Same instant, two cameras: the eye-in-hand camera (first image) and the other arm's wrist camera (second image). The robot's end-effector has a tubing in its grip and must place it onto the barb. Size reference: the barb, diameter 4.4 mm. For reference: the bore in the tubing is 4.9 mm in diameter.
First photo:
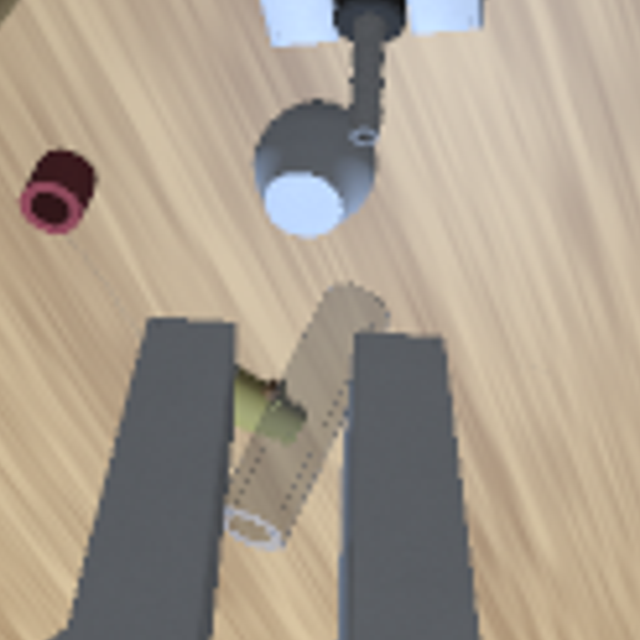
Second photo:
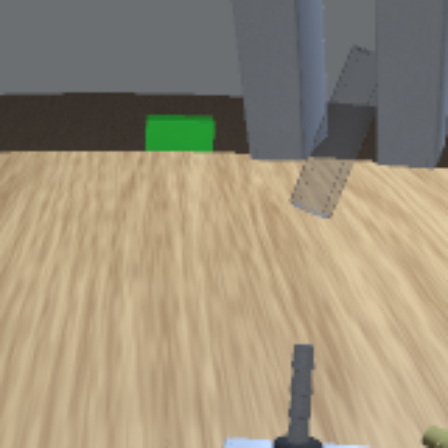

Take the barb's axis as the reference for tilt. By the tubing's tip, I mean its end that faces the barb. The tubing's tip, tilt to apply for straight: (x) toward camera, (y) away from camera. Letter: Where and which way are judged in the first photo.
x
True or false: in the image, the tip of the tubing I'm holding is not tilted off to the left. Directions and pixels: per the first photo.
True
